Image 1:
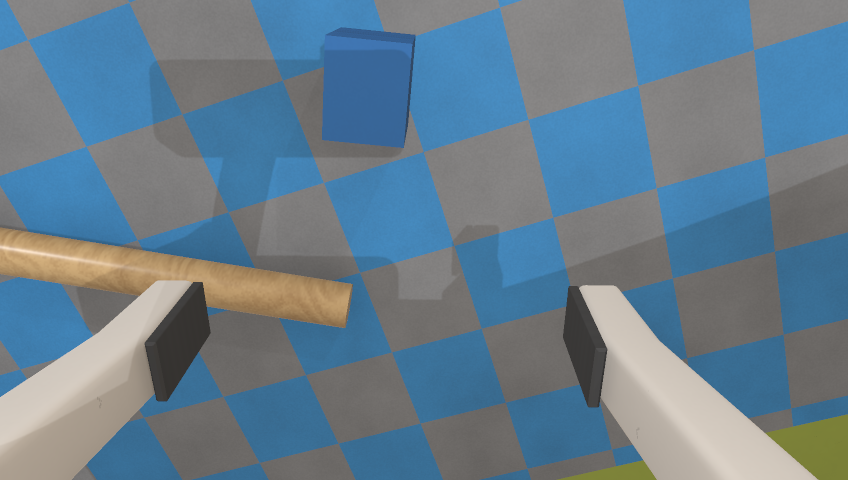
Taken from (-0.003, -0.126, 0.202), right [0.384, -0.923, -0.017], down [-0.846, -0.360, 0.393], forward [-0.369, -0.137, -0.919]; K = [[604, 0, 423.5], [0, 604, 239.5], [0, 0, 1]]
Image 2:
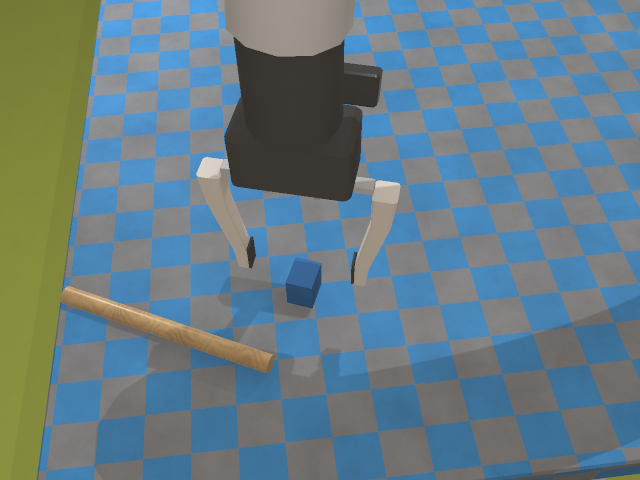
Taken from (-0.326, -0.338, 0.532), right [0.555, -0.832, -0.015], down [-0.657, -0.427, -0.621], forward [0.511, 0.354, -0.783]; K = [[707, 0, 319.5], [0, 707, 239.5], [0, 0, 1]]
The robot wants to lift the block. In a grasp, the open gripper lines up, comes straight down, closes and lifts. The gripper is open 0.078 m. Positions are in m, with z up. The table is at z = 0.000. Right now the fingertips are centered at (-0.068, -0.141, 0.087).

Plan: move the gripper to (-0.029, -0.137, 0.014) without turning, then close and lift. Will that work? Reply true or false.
true

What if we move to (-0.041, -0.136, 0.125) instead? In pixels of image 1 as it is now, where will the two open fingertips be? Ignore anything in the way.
(127, 274) and (670, 280)

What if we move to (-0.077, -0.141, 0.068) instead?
(225, 296) and (533, 300)
